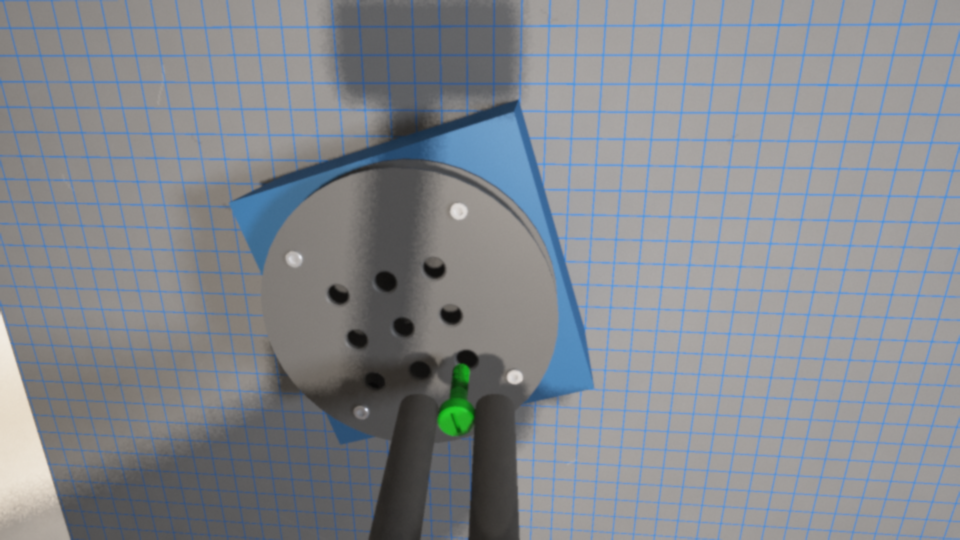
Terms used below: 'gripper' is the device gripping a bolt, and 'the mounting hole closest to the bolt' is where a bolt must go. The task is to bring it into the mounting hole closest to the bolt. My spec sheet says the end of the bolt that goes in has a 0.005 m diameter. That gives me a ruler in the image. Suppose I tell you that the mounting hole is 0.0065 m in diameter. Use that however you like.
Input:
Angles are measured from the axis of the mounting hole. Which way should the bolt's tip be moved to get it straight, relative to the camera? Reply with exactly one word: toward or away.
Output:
away
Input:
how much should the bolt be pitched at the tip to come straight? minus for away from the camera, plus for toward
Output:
-4.6°
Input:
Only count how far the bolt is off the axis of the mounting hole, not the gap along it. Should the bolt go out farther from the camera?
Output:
Yes
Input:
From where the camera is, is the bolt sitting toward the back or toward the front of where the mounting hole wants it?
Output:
front
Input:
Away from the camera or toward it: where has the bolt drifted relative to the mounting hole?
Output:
Toward it
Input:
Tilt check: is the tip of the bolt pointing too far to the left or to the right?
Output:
left
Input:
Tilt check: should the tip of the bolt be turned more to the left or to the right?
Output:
right
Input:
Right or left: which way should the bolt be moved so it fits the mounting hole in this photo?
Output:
right
